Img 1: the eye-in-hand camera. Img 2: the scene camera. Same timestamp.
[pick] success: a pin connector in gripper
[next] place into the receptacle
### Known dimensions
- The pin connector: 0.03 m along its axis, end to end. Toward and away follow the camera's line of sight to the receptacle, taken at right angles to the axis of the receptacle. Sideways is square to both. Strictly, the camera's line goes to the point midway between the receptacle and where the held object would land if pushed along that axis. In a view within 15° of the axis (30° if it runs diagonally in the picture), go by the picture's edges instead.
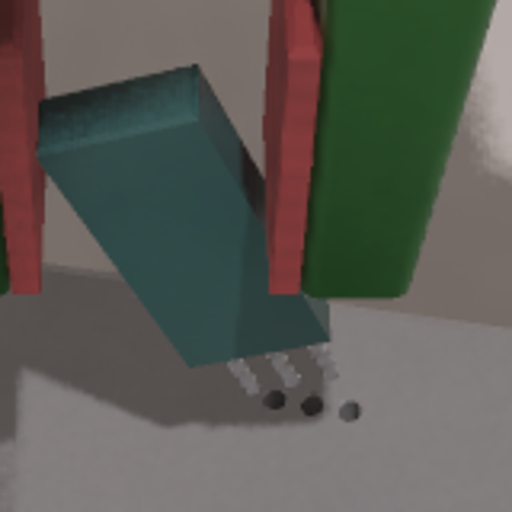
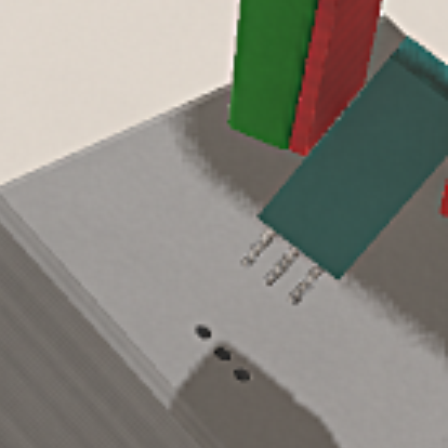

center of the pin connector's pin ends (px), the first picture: (292, 380)
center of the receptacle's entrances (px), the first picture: (311, 404)
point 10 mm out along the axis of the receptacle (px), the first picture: (278, 327)
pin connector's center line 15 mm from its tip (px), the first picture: (212, 257)
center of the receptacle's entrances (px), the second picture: (223, 353)
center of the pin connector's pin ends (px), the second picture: (269, 281)
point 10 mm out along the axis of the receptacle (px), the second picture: (268, 284)
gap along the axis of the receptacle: 0.008 m
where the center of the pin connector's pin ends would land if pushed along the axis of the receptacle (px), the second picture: (233, 335)
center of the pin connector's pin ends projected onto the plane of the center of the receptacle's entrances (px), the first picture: (317, 439)
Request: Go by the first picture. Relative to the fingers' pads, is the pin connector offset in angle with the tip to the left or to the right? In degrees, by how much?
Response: right, 20 degrees
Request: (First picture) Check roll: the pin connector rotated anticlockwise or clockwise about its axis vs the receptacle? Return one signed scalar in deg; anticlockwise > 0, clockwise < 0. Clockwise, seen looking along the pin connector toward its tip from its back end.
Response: 18
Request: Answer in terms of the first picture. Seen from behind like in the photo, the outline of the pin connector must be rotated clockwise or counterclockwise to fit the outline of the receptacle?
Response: clockwise
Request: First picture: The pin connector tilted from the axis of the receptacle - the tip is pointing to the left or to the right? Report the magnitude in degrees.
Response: right, 5 degrees
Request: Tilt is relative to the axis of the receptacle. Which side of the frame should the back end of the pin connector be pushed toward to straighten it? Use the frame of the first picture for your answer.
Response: Right
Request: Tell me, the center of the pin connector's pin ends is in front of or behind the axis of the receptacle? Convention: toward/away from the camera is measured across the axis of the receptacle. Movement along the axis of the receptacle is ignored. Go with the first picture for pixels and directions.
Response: in front
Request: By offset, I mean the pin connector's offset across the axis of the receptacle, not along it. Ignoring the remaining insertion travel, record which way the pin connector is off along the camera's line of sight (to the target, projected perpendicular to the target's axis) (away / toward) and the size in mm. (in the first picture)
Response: Toward, 3 mm
